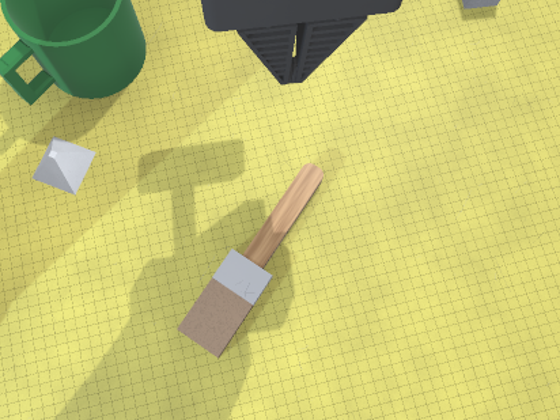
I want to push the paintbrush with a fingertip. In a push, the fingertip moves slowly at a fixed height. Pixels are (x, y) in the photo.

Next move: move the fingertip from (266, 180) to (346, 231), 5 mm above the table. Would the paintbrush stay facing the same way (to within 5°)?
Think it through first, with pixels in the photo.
In the photo, it goes mostly right.
The center of mass is at (251, 265).
The push's line passes above the center of mass.
Pushing right, above the center of mass, turns it clockwise.
Answer: No.
